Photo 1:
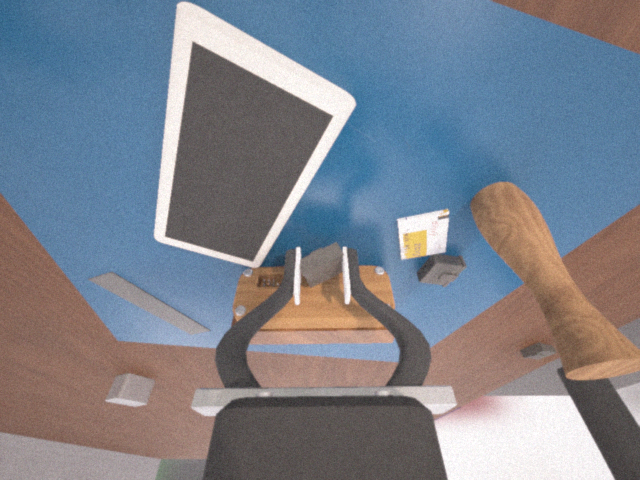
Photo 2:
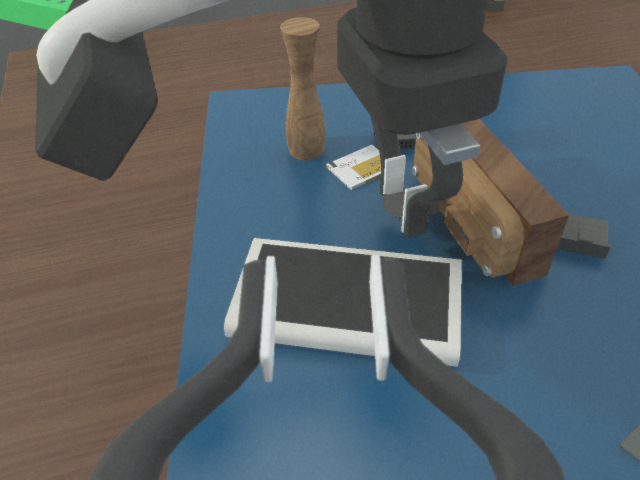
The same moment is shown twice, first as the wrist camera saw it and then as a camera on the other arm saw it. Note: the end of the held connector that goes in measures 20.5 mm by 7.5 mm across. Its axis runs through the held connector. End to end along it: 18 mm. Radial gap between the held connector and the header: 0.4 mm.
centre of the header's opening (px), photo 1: (277, 280)
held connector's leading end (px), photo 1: (324, 274)
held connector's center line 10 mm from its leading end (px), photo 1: (322, 265)
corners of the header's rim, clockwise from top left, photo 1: (258, 274), (297, 273), (296, 286), (256, 287)
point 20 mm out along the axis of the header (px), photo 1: (272, 257)
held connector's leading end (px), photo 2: (426, 200)
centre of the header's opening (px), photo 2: (457, 230)
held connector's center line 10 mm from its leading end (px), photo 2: (409, 204)
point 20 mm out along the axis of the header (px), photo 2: (416, 241)
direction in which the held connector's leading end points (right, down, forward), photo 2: [0.89, -0.21, 0.40]
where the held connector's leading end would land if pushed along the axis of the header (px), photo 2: (432, 199)
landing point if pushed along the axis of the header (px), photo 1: (324, 277)
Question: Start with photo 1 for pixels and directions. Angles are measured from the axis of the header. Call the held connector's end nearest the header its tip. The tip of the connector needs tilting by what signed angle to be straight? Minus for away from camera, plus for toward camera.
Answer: +8°
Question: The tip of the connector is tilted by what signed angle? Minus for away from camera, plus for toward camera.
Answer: -8°
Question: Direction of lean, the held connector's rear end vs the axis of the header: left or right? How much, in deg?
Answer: 9° left
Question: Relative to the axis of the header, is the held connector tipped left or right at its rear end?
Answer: left
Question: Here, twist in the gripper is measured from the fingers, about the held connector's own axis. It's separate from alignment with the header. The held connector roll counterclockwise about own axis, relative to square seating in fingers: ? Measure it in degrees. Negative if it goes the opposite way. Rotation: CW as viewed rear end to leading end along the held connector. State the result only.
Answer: +25
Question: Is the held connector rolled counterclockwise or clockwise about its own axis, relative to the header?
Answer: counterclockwise
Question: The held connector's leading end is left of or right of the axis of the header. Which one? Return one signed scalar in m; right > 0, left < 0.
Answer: +0.0256
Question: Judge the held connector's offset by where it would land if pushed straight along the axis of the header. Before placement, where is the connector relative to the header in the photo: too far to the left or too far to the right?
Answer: It's too far to the right.
